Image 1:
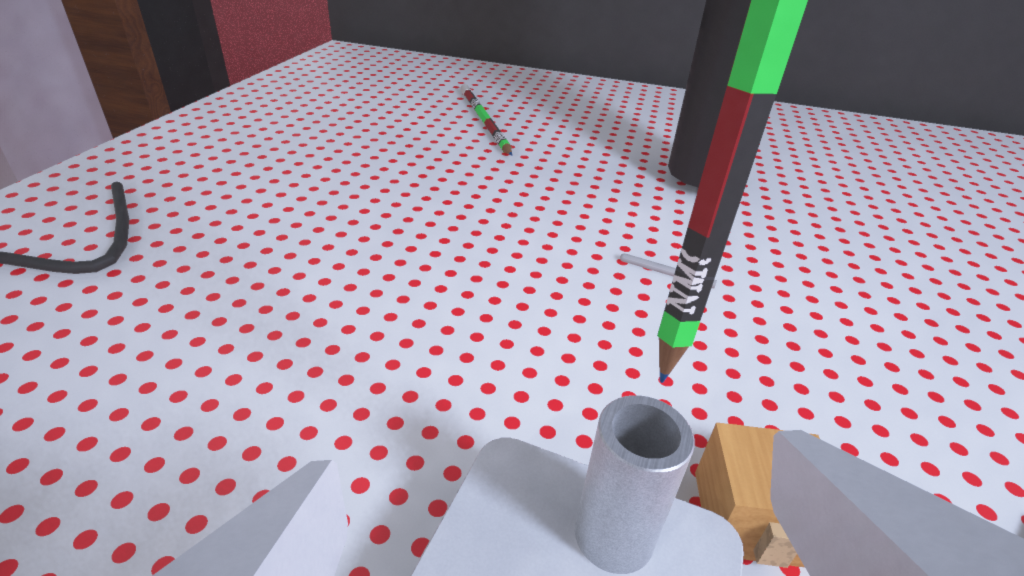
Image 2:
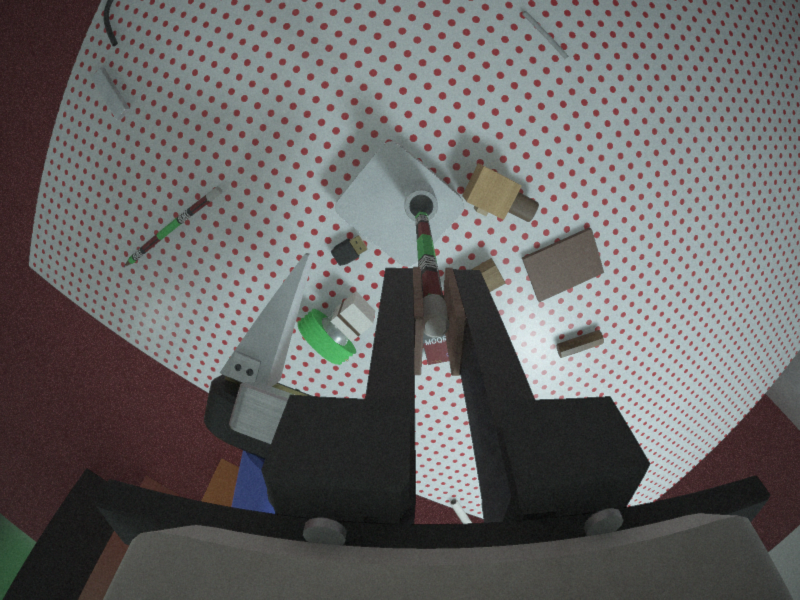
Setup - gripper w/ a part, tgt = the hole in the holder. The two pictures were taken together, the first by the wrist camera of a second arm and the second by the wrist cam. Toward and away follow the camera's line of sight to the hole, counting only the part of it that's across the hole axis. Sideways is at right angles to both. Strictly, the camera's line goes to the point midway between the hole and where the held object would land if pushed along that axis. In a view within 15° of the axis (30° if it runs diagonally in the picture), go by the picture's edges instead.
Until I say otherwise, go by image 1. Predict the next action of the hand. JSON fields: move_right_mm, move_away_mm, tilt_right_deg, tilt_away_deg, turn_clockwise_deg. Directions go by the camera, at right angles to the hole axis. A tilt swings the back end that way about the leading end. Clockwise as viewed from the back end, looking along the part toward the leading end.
{"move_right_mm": -0.1, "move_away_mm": 0.9, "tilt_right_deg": 0, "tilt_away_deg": 0, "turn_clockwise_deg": 0}
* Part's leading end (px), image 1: (661, 381)
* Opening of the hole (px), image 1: (646, 430)
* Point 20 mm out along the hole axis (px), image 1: (665, 367)
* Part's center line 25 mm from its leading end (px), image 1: (690, 286)
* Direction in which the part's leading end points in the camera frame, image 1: [-0.06, 0.80, 0.60]
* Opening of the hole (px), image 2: (421, 206)
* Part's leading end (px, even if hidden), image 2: (421, 213)
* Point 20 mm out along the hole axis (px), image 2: (422, 213)
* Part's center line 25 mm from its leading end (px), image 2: (422, 222)
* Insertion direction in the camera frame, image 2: [0.02, -0.42, 0.91]
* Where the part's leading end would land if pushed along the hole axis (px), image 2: (420, 207)
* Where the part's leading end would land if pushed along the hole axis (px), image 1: (645, 433)
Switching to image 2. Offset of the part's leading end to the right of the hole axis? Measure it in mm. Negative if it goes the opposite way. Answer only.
-0.5
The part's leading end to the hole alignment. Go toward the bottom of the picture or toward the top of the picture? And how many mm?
0.7 mm up
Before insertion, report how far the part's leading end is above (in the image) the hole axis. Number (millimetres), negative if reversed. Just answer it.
-0.7
